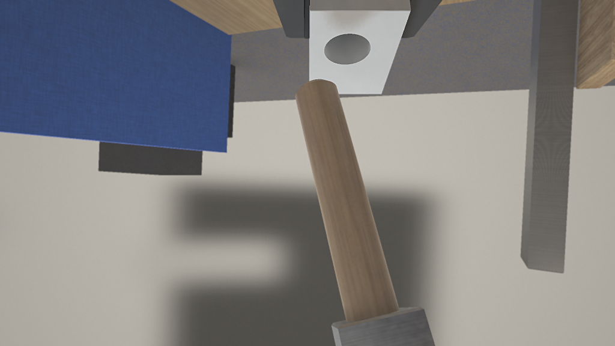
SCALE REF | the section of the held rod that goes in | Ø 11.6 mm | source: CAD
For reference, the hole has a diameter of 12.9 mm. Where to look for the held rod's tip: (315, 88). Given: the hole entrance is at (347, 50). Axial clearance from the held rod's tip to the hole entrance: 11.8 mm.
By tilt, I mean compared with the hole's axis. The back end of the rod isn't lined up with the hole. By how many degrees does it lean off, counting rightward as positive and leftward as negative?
+12°
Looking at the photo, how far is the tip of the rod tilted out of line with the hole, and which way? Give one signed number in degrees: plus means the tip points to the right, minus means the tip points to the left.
-12°
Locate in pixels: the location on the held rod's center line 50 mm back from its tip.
(362, 275)
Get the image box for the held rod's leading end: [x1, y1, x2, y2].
[299, 79, 330, 97]
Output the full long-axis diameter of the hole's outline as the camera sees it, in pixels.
47 px
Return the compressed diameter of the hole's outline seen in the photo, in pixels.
30 px
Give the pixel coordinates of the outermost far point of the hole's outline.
(346, 64)
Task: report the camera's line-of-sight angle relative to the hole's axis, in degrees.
51°
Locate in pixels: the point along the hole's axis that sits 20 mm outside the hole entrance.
(350, 113)
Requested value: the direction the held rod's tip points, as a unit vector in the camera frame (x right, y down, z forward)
[-0.20, -0.91, 0.35]
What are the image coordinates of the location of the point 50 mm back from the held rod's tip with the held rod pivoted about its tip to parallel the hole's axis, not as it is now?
(316, 280)
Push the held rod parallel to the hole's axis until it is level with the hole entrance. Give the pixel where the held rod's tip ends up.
(314, 53)
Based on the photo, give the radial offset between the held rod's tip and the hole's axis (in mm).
9.2 mm
